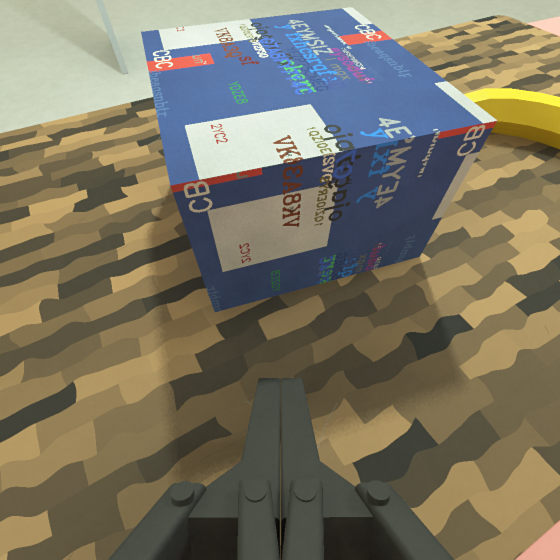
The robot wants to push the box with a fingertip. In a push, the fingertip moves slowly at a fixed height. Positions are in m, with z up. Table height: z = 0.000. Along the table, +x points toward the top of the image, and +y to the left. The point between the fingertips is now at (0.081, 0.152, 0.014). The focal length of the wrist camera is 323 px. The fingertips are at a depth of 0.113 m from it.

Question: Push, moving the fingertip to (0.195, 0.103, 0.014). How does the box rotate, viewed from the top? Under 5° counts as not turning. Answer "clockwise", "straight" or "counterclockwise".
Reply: counterclockwise
